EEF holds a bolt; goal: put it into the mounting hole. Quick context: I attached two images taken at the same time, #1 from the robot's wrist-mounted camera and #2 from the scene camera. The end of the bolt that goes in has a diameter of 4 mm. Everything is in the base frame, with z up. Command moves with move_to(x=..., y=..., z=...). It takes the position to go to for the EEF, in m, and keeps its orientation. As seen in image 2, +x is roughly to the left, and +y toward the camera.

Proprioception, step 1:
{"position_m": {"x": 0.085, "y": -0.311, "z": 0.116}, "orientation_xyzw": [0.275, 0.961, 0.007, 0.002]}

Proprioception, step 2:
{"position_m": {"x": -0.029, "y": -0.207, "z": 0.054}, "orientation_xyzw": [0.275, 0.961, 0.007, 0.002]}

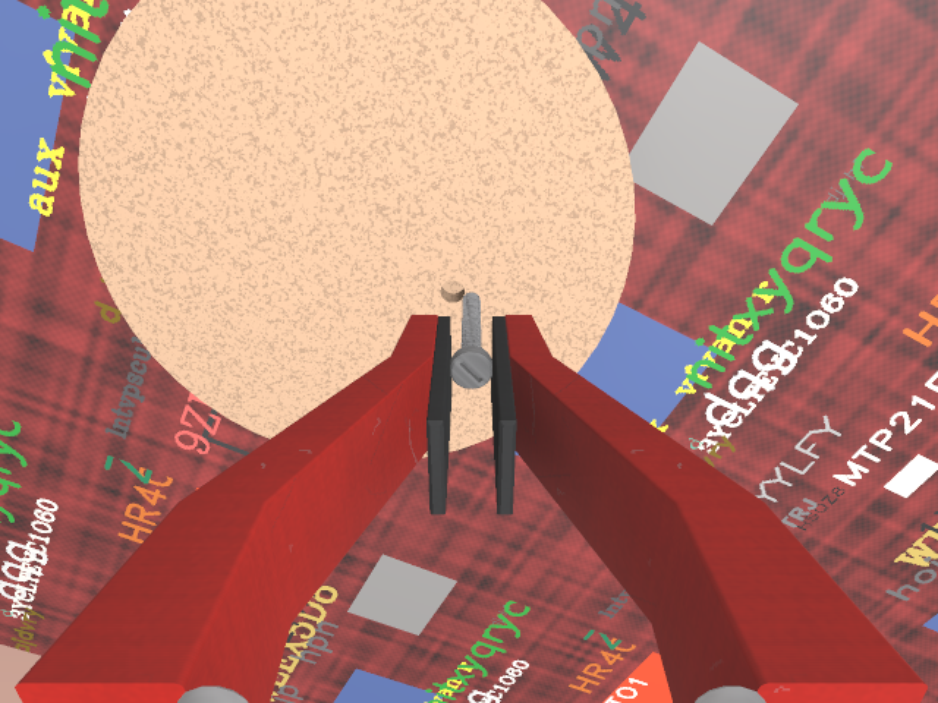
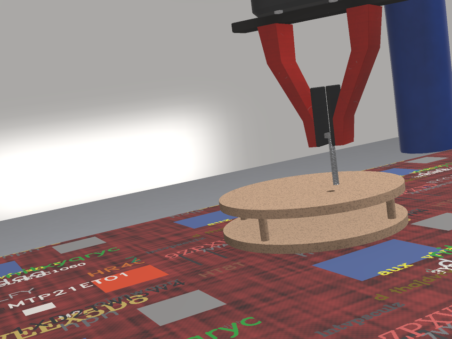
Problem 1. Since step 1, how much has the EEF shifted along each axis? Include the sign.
{"x": -0.114, "y": 0.104, "z": -0.062}
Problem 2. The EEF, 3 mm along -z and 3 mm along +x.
move_to(x=-0.026, y=-0.207, z=0.051)
